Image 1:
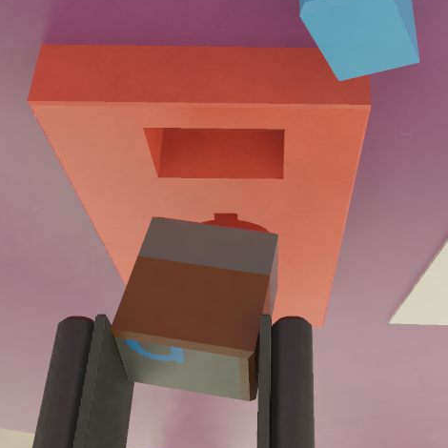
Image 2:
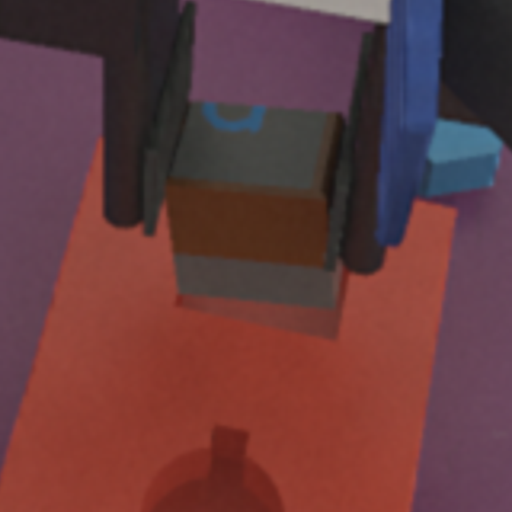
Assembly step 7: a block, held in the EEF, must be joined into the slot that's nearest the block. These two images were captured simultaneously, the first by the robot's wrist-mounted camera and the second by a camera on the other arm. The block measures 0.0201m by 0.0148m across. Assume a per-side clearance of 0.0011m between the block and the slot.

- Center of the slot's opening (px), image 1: (217, 154)
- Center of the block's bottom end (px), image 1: (218, 249)
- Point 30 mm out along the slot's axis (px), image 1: (205, 337)
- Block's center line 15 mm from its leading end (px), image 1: (195, 333)
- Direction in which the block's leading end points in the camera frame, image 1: [0.16, -0.68, 0.72]
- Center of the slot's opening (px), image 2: (267, 267)
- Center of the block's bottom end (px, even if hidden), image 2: (266, 261)
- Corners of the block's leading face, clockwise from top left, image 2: (206, 216), (345, 229), (329, 308), (185, 293)
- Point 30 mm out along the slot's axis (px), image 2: (278, 152)
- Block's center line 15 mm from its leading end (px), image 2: (257, 177)
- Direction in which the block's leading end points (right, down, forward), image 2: [0.09, 0.84, 0.54]
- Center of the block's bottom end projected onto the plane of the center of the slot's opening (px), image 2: (261, 311)
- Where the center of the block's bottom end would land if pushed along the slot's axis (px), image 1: (223, 173)
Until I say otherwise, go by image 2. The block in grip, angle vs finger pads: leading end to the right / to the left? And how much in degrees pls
9.1 degrees right
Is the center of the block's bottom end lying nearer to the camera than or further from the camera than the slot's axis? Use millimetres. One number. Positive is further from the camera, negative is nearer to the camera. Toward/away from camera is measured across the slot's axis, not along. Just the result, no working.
-6.5
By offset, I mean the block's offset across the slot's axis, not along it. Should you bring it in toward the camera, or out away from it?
Out away from it
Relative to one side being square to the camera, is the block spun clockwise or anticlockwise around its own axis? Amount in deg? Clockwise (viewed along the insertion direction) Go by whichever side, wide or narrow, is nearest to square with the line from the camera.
14.8 degrees clockwise
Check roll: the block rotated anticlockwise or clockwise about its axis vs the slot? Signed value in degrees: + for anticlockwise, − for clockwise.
+1.1
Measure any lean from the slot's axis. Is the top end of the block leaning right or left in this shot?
Left.
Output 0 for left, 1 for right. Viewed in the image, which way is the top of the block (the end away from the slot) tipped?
0
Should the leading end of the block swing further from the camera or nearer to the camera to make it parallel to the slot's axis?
Further
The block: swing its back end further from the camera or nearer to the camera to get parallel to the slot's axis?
Nearer
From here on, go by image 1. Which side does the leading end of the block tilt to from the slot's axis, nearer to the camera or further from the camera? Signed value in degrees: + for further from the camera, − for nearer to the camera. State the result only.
+12.2
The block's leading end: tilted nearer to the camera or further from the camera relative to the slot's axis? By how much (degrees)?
12.2 degrees further
